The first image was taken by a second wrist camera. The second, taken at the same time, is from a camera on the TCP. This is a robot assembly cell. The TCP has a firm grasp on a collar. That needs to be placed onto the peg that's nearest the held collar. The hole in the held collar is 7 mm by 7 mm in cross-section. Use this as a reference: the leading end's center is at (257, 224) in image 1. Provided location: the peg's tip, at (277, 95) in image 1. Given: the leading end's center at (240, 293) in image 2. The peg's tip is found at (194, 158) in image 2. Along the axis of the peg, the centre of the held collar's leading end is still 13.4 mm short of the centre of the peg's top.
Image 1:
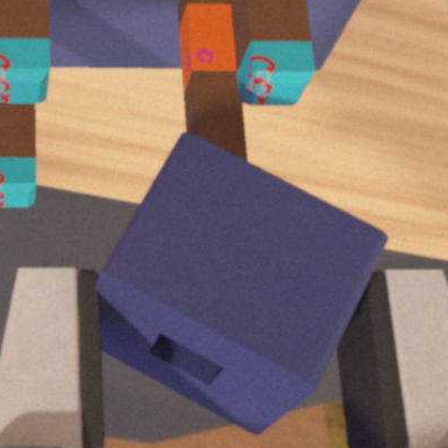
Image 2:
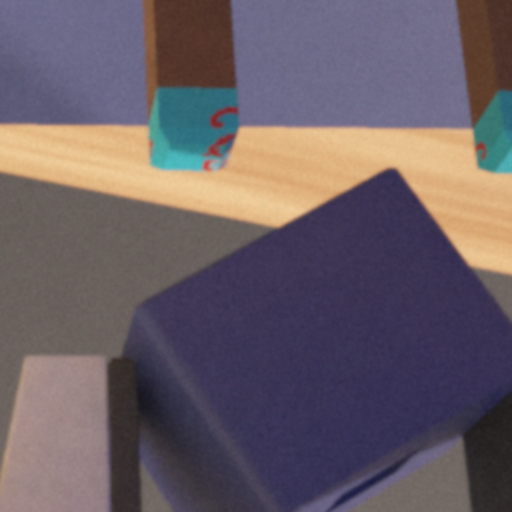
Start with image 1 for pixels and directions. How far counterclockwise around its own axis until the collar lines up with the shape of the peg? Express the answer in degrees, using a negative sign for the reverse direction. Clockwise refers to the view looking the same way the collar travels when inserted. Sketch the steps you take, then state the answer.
Across its leading end, its midline runs from (164, 176) to (353, 274)
Matched to the peg, that would run from (164, 176) to (353, 274)
So it's rolled about 0°
Final answer: 0
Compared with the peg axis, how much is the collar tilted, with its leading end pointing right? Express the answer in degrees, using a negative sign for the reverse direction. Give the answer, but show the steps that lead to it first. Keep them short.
Leading end at (257, 224)
10 mm back along its center line: (216, 302)
If it were straight, that would be at (266, 315)
The difference has a component of 48.3 px left
At about 10.04 px/mm, that's 48.3 / 10.04 = 4.8 mm
Its back end leans asin(4.8 / 10) = 29° that way, so its leading end points right
Final answer: 29
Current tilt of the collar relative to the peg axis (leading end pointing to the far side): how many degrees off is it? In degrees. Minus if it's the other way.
10
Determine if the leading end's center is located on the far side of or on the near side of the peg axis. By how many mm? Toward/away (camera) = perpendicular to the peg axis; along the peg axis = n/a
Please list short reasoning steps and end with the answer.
Image 1: leading end at (257, 224), peg at (277, 95)
Image 2: leading end at (240, 293), peg at (194, 158)
Let g be the gap along the axis, d the offset away from image 1's camera, and s the offset to the right in image 1
s ≈ -3.3 mm
In image 1 it looks 13.0 mm out along the axis: 0.88 g + 0.48 d + 0.01 s = 13.0
In image 2 it looks 10.4 mm out along the axis: 0.88 g - 0.47 d + 0.06 s = 10.4
Solving: g = 13.4 mm, d = 2.6 mm
Final answer: far side, 2.6 mm
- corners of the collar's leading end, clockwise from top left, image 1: (184, 126), (393, 233), (320, 307), (149, 217)
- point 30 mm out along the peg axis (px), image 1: (305, 369)
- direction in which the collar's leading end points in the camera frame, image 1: [0.50, -0.81, 0.31]
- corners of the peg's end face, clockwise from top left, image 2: (170, 144), (226, 144), (217, 171), (163, 170)
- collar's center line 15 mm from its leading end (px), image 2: (353, 459)
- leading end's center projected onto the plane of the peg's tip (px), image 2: (230, 136)
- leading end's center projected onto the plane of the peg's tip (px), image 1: (247, 111)
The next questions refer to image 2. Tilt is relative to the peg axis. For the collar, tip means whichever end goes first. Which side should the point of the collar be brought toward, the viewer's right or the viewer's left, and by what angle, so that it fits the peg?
The viewer's right, 30°
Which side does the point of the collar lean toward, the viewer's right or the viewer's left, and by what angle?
The viewer's left, 30°
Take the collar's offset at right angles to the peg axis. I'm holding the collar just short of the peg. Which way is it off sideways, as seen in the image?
Right.
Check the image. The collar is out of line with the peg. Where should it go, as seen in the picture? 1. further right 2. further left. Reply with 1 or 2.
2
